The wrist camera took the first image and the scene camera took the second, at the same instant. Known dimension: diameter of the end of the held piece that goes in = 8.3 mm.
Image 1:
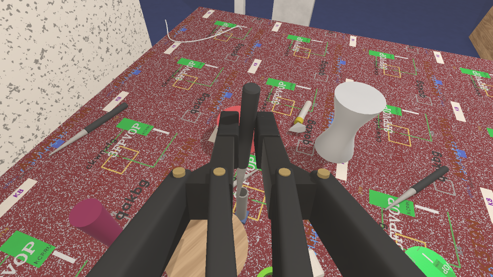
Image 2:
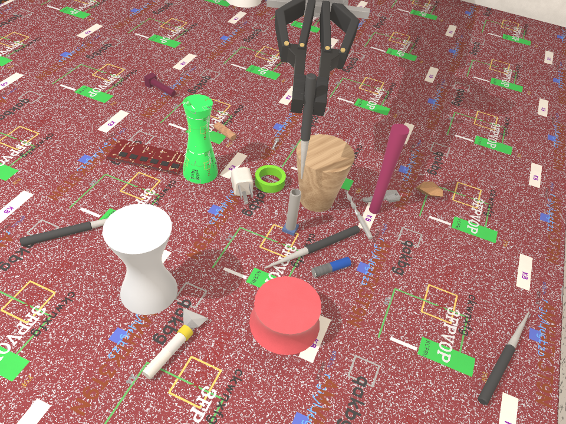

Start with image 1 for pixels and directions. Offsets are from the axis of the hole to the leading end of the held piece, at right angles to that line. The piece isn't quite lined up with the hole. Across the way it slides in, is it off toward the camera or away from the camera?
toward
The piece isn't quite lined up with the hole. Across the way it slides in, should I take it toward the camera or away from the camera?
away
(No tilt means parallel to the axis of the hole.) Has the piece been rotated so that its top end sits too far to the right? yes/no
yes
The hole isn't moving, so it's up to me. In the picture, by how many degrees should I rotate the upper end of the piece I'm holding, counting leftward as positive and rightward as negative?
3°
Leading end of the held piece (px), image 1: (237, 197)
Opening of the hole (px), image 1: (242, 192)
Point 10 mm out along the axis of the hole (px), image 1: (242, 187)
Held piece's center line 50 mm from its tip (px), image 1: (241, 167)
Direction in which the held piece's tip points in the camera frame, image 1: [-0.08, 0.64, 0.76]
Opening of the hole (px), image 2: (295, 192)
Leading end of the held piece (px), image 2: (301, 178)
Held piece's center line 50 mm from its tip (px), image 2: (305, 141)
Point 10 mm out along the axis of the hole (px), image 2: (296, 185)
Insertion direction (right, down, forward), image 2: [-0.09, 0.68, 0.72]
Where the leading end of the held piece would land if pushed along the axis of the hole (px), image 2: (300, 185)
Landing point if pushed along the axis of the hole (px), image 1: (237, 202)
